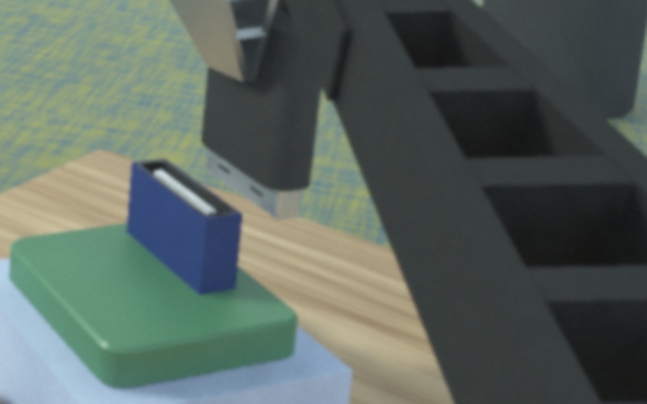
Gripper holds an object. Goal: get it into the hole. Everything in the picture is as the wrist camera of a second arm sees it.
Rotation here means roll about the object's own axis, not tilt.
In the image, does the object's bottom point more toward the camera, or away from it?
Away

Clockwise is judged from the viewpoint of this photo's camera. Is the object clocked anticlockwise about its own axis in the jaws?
No

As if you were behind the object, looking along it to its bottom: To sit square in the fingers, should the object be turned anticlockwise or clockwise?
Anticlockwise

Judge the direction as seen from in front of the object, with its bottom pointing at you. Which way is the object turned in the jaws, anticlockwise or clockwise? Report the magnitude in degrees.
Anticlockwise, 6.5°

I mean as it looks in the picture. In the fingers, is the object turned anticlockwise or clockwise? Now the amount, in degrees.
Clockwise, 6.5°
